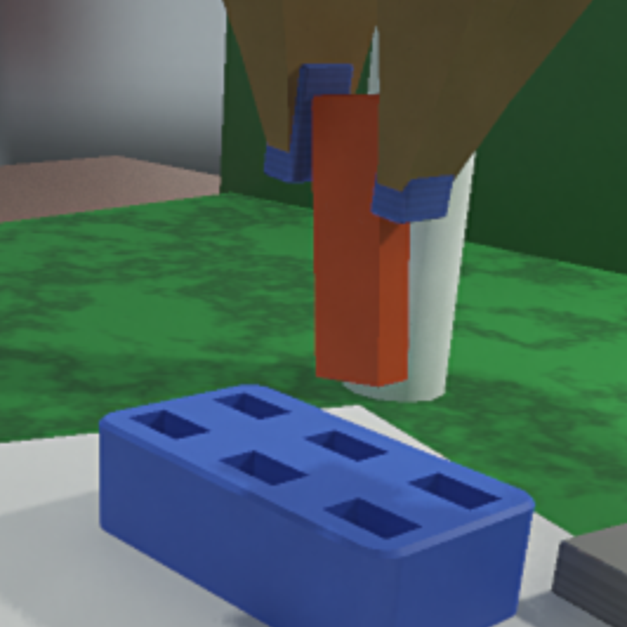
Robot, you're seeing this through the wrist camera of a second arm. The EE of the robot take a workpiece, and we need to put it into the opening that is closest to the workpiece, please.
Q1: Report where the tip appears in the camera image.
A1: (361, 378)
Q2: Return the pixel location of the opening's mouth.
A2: (371, 517)
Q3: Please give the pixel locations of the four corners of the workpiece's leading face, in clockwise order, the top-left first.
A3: (317, 376), (345, 370), (405, 380), (378, 387)
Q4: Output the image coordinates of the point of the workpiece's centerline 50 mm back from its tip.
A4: (361, 176)
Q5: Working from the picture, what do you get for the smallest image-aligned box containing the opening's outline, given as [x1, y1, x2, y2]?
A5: [321, 497, 423, 539]
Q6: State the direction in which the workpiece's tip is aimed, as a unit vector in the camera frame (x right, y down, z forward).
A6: [0.01, 0.93, 0.36]
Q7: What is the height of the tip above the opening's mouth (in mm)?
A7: 39 mm
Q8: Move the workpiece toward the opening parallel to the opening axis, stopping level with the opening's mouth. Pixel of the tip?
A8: (348, 516)
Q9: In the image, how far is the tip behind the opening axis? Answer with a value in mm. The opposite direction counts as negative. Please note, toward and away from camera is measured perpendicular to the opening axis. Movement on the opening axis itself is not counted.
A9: -1
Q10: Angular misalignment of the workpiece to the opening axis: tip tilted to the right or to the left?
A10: right
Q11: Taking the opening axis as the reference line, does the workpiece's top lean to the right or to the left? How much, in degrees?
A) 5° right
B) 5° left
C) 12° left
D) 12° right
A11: B
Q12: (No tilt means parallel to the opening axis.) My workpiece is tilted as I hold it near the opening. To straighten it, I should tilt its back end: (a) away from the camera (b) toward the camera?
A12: b
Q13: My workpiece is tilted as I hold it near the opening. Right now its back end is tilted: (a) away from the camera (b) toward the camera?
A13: a
